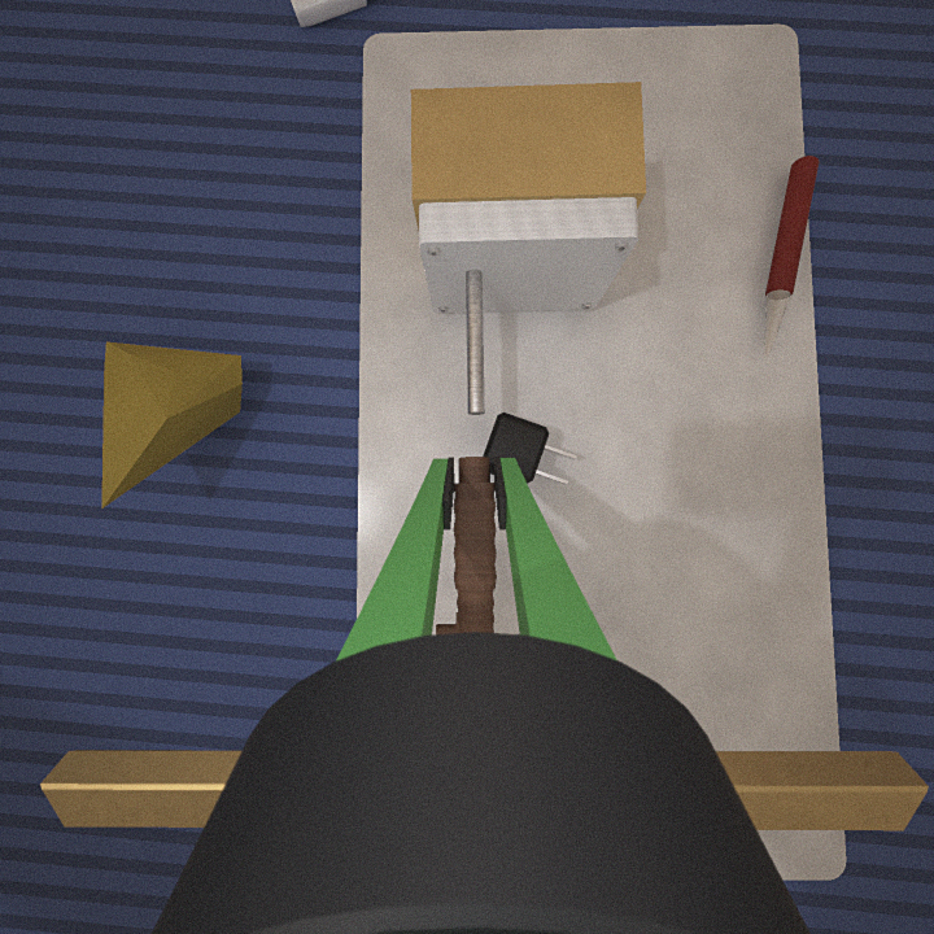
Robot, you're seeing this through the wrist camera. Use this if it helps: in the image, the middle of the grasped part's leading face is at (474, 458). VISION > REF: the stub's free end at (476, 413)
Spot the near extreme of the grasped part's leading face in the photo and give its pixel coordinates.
(474, 456)

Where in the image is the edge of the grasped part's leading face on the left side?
(458, 458)

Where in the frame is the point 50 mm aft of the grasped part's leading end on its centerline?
(475, 579)

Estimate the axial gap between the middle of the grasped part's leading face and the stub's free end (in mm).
18.9 mm

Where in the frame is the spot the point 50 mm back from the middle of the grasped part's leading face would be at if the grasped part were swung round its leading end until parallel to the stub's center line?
(476, 579)

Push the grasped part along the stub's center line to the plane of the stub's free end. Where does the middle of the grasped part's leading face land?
(473, 413)

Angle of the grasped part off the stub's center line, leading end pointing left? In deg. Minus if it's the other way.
-1

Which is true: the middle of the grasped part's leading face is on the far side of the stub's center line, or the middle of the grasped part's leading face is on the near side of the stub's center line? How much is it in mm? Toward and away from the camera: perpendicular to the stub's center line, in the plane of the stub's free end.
Can't tell exactly from this view: somewhere between 8.0 mm to the near side and 5.0 mm to the far side. I'd look again from closer, or from another side.
